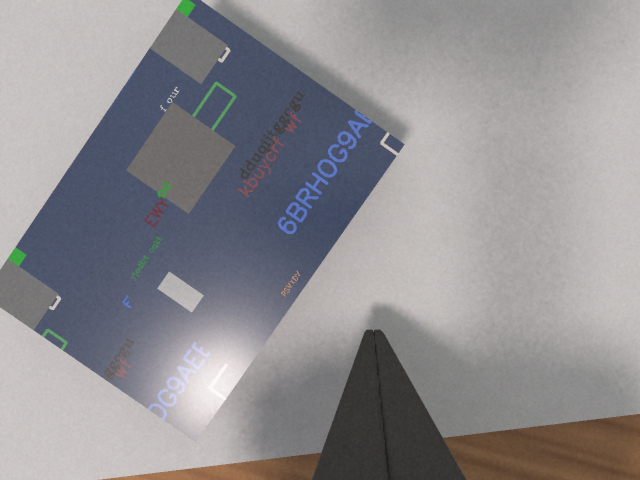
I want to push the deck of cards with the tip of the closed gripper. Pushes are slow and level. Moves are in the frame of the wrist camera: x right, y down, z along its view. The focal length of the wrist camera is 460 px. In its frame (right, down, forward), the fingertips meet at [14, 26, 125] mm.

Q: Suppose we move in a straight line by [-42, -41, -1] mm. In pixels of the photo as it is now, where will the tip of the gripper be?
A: [218, 182]

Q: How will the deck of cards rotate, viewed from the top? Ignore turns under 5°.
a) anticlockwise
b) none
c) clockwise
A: a
